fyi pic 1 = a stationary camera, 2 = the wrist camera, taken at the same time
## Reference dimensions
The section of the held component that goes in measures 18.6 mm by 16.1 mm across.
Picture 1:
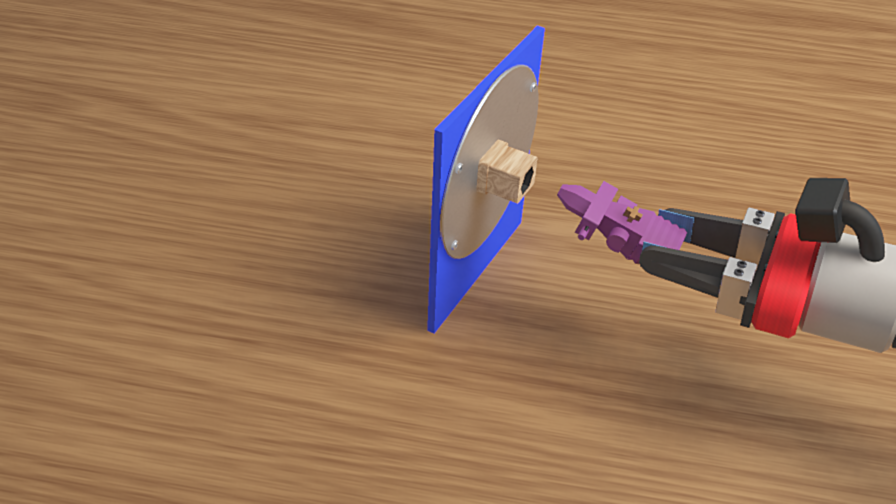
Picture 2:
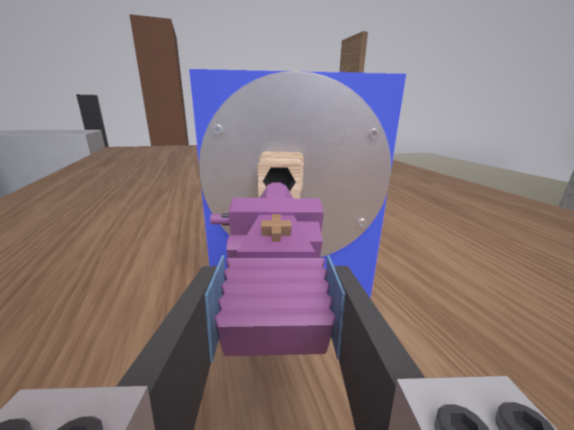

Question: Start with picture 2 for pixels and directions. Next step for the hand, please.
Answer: Tilt the held component's back end 4 deg left and 15 deg up in the image, pivoting on its tip. Move the held component 2.4 mm down in the image. Then guide it straight in.
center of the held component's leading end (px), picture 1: (559, 189)
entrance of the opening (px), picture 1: (527, 180)
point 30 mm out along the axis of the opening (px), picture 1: (567, 195)
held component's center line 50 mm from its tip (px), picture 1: (625, 226)
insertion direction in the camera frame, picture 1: [-0.87, -0.36, 0.33]
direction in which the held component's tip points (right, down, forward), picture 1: [-0.86, -0.50, 0.09]
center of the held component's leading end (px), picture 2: (276, 188)
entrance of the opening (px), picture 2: (279, 181)
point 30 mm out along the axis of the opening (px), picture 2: (275, 196)
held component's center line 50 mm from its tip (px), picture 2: (276, 252)
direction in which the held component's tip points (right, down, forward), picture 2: [-0.04, -0.60, 0.80]
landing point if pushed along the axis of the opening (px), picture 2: (279, 177)
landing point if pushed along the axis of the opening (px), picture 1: (527, 177)
